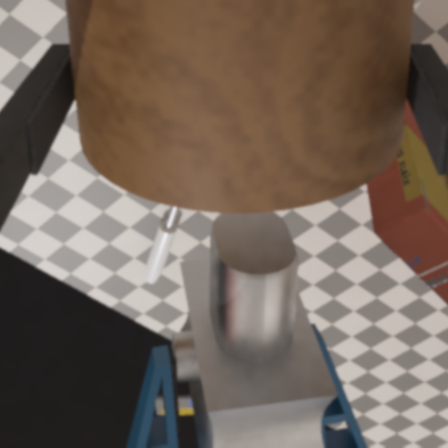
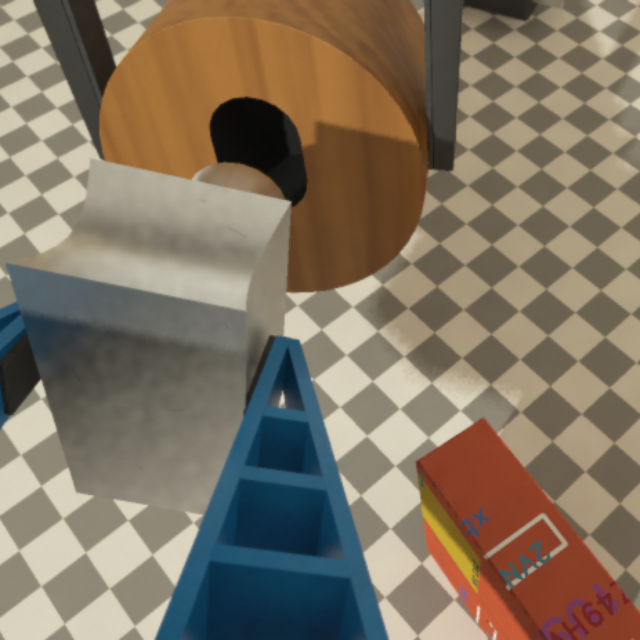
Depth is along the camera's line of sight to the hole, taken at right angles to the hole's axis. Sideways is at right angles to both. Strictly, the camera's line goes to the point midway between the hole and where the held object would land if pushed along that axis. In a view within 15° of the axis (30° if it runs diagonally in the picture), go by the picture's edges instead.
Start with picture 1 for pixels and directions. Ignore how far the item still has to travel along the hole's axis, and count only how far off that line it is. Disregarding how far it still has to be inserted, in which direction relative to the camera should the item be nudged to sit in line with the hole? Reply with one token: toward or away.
away
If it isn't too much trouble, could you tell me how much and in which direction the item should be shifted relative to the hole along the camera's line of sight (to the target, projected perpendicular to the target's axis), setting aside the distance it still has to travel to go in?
3.0 mm away from the camera
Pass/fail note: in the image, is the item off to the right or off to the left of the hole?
Off to the right
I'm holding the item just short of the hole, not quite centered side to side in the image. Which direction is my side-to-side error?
Rightward.
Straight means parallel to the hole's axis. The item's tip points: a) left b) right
b
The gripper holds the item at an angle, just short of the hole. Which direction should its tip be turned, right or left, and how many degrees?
Left, 1.8 degrees
